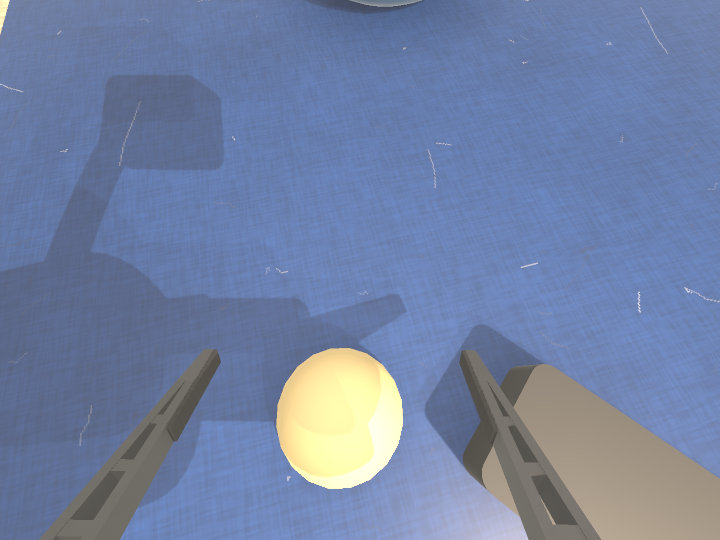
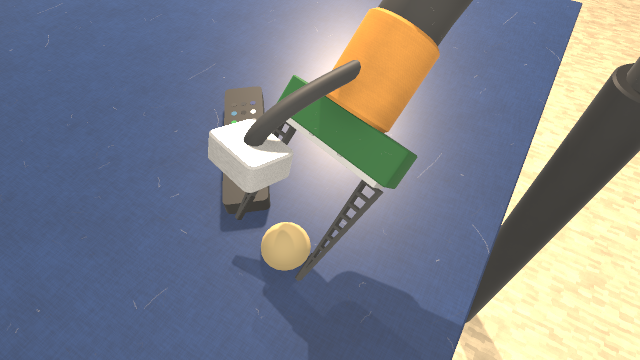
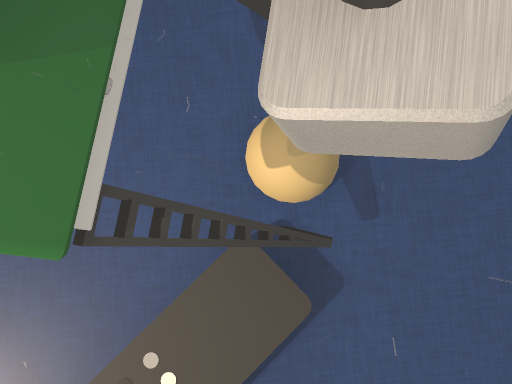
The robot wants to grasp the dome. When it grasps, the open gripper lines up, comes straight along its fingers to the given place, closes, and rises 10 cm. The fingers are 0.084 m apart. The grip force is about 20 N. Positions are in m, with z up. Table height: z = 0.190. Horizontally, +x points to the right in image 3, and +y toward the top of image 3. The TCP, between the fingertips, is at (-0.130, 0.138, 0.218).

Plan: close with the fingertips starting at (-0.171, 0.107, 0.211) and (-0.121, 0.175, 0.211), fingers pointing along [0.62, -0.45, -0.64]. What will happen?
It slips out of the fingers as they lift.
